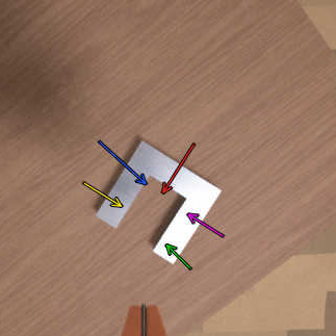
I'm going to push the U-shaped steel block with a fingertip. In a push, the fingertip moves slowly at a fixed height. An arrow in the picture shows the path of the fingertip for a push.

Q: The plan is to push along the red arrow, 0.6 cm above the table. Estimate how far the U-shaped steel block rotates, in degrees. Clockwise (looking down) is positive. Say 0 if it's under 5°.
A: 0
